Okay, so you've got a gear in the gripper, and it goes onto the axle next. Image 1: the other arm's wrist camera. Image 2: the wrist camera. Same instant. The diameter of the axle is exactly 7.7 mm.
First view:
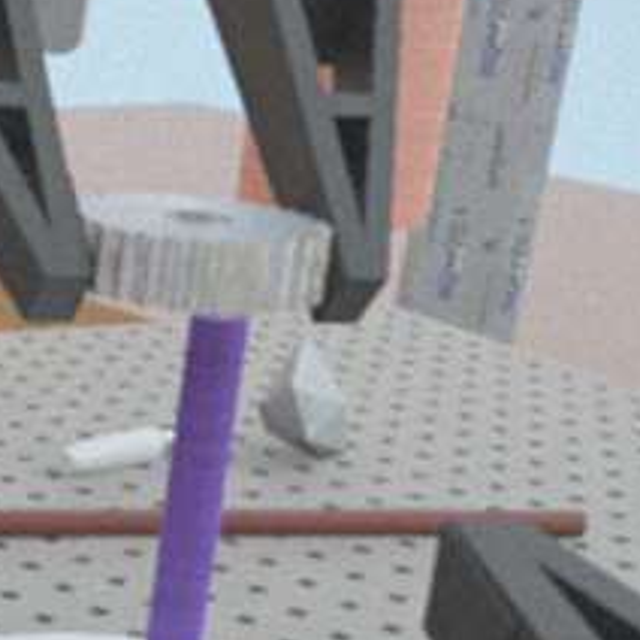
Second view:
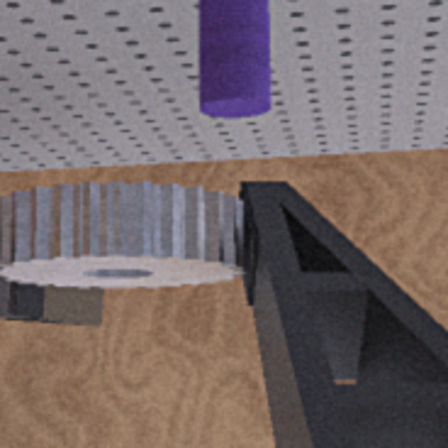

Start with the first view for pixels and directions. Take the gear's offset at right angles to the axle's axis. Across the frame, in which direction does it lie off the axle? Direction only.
left
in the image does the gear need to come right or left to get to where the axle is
right
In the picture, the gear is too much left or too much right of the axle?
Too much left
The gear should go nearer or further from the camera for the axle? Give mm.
Further, 20.3 mm.
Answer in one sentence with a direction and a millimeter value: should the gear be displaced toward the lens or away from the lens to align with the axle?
It should be displaced 20.3 mm away from the lens.
